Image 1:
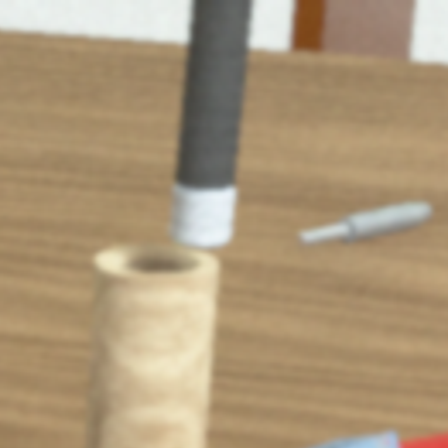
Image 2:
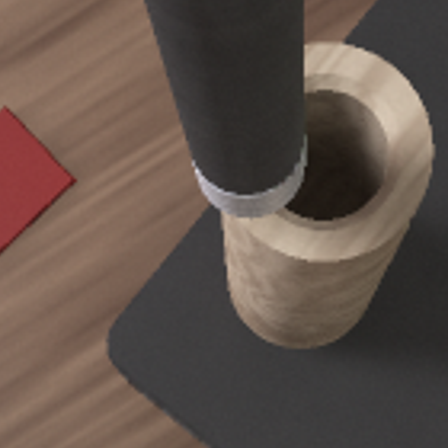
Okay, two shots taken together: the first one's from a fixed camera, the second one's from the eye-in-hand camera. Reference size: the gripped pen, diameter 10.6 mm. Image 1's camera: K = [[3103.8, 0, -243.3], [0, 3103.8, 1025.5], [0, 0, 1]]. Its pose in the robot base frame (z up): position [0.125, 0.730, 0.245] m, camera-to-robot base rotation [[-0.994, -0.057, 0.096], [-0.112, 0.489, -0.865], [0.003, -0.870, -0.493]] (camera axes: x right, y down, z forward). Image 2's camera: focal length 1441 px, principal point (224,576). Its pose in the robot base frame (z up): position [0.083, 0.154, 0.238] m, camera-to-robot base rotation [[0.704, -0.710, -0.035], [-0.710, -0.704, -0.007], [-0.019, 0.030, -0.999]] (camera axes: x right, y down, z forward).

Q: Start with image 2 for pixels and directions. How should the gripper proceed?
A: Tilt the gripped pen's upper end 2° right, pivoting on its lower end. Move the gripped pen 0.75 cm right and 0.26 cm toward the top of the picture. Then push it straight in.
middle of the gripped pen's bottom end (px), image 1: (198,241)
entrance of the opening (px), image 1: (156,261)
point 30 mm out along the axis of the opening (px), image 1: (168,90)
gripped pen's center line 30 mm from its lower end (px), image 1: (215,69)
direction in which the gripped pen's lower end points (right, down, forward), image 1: [-0.02, 0.85, 0.52]
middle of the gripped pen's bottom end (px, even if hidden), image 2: (250,166)
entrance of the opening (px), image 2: (324,152)
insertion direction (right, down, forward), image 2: [0.02, -0.03, 1.00]
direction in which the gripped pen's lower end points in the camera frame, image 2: [0.06, -0.02, 1.00]
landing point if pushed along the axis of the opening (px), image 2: (250,178)
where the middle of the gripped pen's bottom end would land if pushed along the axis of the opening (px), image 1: (196,268)
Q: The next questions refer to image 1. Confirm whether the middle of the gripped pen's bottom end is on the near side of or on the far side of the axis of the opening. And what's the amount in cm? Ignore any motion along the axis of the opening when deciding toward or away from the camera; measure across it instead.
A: near side, 0.33 cm
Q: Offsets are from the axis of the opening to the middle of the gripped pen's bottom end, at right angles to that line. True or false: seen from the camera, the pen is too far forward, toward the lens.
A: True
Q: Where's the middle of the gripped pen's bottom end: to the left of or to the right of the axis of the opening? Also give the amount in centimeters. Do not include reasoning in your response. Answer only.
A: right, 0.72 cm
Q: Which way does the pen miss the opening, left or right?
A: right
